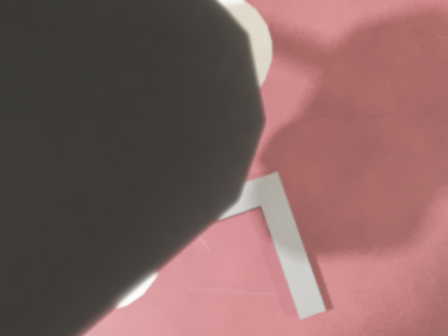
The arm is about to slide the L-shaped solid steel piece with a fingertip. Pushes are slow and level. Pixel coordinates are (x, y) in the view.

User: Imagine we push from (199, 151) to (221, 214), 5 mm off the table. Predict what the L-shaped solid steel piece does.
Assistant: It slides, and turns counterclockwise by about 20° (seen from above).

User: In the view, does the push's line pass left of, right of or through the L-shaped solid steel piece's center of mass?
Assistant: Left of it

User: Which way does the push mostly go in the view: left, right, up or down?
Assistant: down
